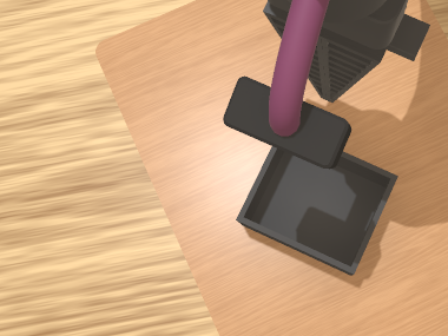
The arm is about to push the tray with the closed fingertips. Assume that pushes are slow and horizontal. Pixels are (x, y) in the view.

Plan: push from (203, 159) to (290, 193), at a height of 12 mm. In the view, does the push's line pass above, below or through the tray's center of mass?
Through it

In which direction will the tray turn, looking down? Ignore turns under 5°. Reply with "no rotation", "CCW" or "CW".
no rotation
